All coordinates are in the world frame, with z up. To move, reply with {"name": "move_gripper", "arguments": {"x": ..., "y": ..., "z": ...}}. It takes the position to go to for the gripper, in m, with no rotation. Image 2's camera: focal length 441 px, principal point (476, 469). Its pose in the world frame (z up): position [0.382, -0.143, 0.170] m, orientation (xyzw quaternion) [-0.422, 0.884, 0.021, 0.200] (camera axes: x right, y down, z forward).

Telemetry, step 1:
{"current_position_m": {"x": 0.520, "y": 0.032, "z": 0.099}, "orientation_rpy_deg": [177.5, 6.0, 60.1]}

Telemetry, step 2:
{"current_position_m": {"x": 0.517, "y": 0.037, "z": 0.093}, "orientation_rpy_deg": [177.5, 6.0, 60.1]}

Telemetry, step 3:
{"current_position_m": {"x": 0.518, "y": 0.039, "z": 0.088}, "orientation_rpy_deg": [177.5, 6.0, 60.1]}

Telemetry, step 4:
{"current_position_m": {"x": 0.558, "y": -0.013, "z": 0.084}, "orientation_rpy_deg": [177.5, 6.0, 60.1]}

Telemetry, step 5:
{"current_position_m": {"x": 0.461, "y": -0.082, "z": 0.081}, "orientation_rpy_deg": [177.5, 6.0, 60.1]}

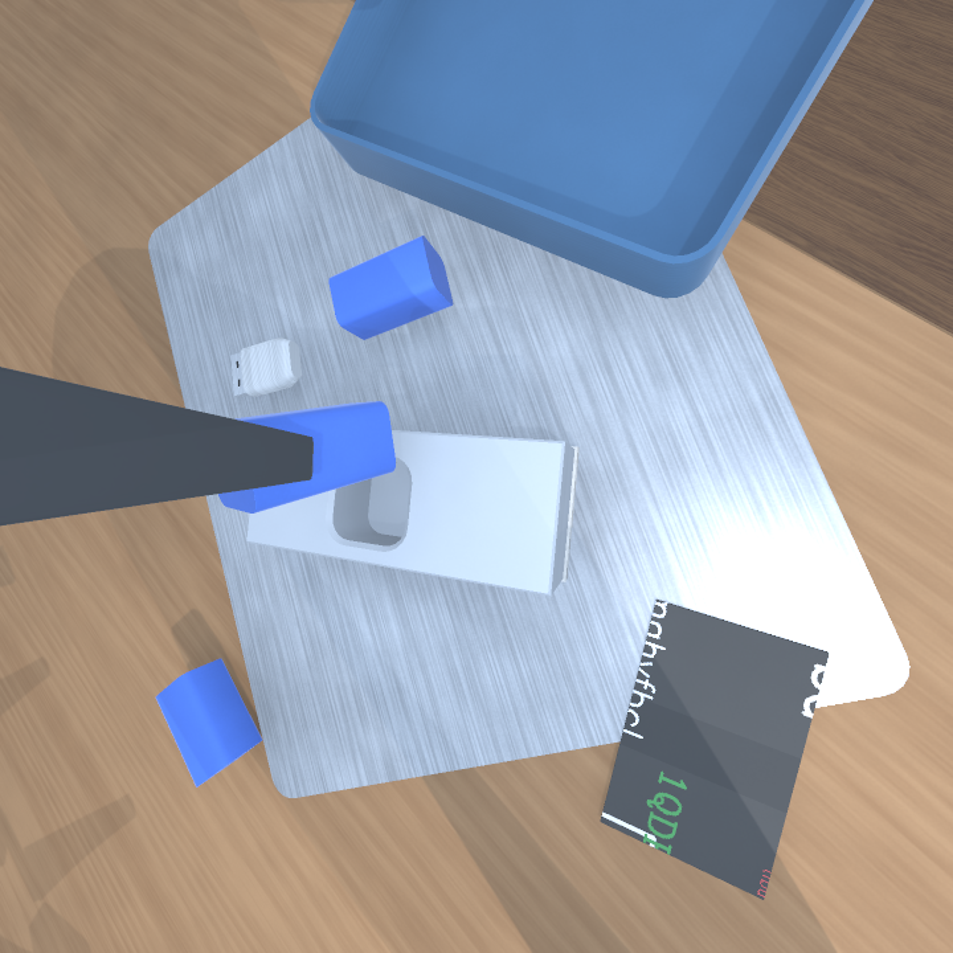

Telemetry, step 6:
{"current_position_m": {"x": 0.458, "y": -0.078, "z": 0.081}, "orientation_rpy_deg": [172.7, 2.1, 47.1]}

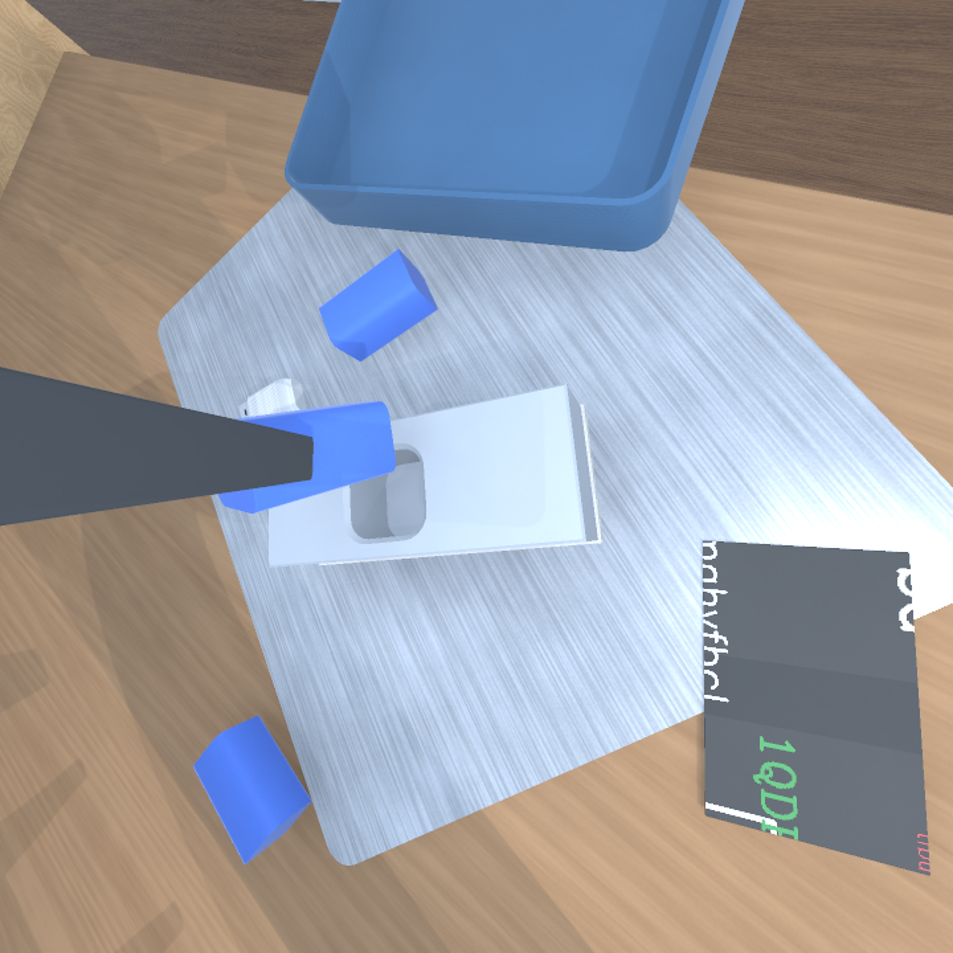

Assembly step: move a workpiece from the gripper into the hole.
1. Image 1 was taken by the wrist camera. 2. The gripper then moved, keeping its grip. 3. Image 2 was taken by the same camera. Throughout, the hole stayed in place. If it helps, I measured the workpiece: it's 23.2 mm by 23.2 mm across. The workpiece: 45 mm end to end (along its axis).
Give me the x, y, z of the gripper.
{"x": 0.458, "y": -0.078, "z": 0.081}
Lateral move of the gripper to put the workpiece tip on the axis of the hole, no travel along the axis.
{"name": "move_gripper", "arguments": {"x": 0.446, "y": -0.064, "z": 0.081}}
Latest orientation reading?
[172.7, 2.1, 47.1]
